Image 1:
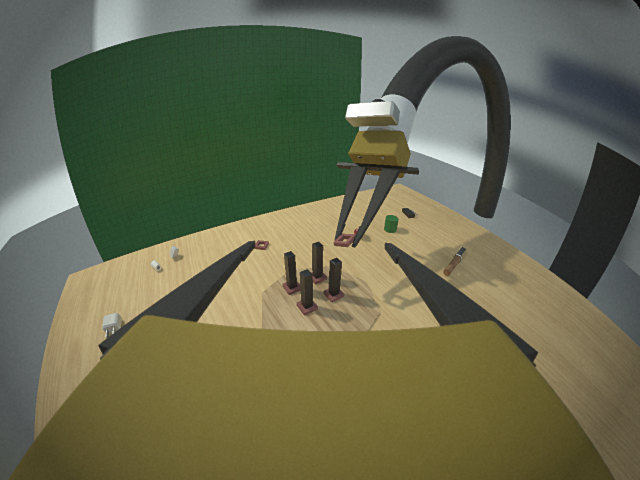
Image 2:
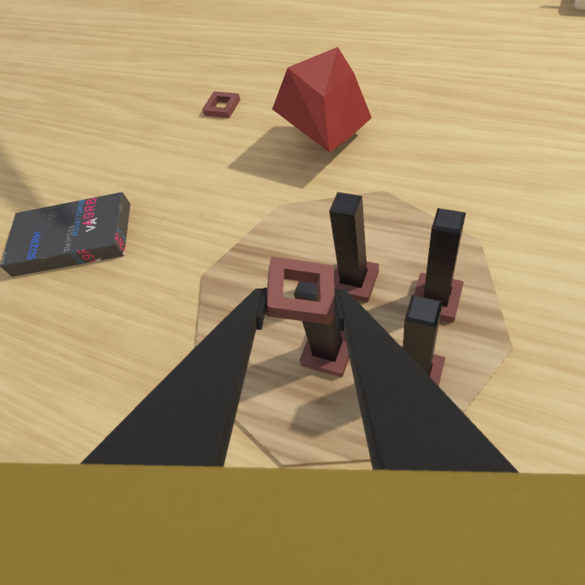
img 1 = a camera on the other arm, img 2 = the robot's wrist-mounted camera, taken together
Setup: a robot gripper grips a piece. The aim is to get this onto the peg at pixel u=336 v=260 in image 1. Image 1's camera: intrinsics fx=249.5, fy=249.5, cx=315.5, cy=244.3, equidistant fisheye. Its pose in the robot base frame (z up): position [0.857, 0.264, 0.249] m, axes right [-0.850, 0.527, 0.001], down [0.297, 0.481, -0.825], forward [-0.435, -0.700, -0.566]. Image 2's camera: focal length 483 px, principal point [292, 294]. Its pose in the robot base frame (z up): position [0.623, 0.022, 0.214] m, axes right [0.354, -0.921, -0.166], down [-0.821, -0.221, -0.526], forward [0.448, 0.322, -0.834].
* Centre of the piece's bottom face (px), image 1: [345, 242]
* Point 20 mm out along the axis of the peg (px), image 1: [336, 246]
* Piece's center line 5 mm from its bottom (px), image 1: [344, 238]
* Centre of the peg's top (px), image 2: [311, 283]
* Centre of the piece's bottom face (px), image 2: [298, 294]
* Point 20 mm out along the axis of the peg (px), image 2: [303, 251]
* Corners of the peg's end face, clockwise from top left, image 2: [304, 271], [326, 276], [318, 295], [296, 290]
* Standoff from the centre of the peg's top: 18.8 mm
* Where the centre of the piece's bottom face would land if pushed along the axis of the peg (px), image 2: [307, 322]
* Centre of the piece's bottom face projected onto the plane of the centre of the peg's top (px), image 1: [344, 254]
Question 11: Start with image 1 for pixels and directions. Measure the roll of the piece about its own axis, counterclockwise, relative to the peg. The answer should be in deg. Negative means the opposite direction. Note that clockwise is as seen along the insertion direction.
20
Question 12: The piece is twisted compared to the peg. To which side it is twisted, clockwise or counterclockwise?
Counterclockwise
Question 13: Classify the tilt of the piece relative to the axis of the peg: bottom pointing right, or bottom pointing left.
Right
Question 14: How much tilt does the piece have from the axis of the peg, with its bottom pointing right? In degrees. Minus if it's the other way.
21
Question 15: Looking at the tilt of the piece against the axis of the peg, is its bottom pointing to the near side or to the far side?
Near side
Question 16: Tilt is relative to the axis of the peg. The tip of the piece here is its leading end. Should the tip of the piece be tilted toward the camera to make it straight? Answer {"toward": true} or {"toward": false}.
{"toward": false}
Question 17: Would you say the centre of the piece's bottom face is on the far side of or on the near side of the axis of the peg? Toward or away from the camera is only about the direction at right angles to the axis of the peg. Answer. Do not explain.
Far side
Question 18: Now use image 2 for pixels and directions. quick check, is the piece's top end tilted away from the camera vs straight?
yes
